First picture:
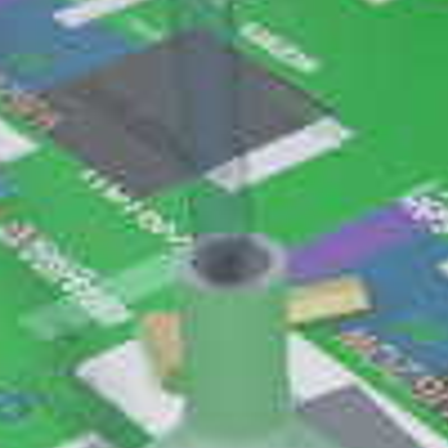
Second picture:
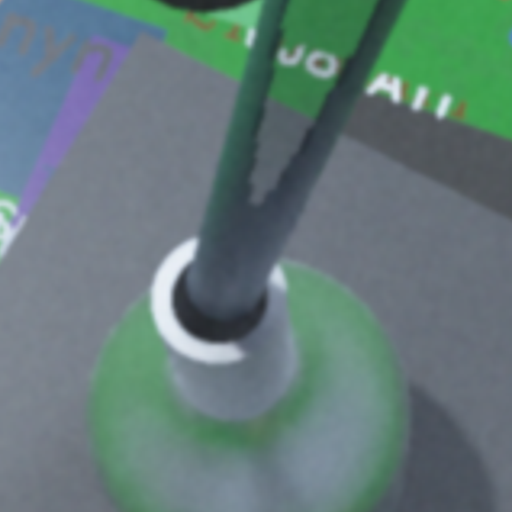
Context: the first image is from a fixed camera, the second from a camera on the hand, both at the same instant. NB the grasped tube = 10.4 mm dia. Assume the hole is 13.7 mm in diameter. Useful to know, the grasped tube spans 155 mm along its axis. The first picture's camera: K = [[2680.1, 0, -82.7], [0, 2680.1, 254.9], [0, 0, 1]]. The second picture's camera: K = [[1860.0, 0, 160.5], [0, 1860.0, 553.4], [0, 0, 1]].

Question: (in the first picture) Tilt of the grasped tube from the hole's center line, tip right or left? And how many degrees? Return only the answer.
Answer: right, 3°
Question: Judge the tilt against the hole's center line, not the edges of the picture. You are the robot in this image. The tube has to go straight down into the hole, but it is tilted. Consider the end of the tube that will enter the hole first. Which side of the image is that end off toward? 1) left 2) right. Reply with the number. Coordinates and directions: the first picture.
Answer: 2
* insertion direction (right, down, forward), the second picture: [0.11, 0.19, 0.98]
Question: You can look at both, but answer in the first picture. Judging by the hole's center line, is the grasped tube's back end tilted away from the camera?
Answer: yes
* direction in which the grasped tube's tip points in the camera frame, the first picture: [0.13, 0.91, 0.38]
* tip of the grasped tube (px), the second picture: (224, 282)
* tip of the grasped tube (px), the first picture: (223, 242)
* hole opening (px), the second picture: (219, 297)
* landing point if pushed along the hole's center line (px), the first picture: (224, 262)
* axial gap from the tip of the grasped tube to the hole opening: 4.0 mm
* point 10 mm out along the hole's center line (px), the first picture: (229, 212)
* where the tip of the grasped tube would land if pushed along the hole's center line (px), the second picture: (227, 292)
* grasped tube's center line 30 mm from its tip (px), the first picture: (207, 74)
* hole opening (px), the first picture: (231, 261)
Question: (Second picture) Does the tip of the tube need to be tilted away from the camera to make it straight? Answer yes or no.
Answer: no
